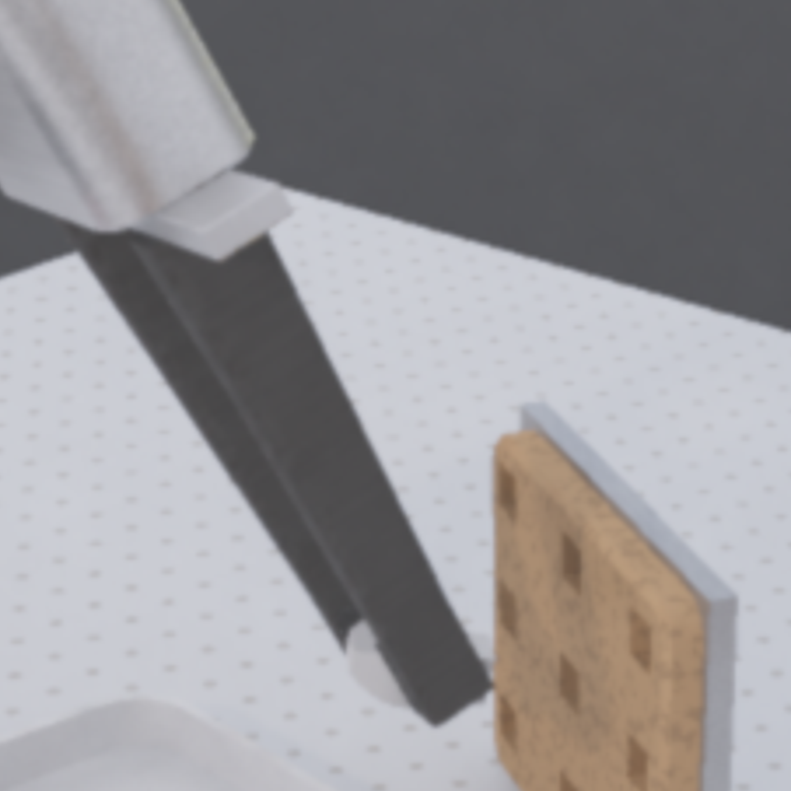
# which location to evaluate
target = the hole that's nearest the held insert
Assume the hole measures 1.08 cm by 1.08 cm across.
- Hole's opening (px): (640, 640)
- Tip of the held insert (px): (487, 670)
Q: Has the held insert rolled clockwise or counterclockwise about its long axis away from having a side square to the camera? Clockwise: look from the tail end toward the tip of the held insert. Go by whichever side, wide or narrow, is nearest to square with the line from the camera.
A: Clockwise
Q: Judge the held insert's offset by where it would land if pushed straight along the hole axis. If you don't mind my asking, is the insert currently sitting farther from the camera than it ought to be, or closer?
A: farther
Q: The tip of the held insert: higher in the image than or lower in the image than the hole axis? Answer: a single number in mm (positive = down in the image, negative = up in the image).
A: 0.9
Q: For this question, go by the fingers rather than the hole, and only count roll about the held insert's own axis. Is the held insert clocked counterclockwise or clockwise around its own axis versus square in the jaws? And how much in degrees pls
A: Can't tell exactly from this view: somewhere between 36 degrees clockwise and 4 degrees clockwise. A closer look or another angle would help.
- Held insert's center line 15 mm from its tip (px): (413, 660)
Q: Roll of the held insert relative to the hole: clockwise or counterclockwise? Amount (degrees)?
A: Can't tell exactly from this view: probably between 25 degrees clockwise and 6 degrees counterclockwise. A closer look or another angle would help.
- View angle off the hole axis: 70 degrees
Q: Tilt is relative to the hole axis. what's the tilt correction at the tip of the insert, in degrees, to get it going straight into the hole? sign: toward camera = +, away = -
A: -7°
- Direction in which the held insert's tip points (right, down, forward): [0.95, 0.13, 0.27]
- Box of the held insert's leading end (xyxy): [480, 636, 495, 704]
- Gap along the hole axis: 29.6 mm
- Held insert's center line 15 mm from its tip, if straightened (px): (415, 682)
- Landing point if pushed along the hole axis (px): (625, 647)
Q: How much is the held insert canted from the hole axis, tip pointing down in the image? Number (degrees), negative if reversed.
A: 17
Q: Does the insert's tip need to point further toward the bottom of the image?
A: No
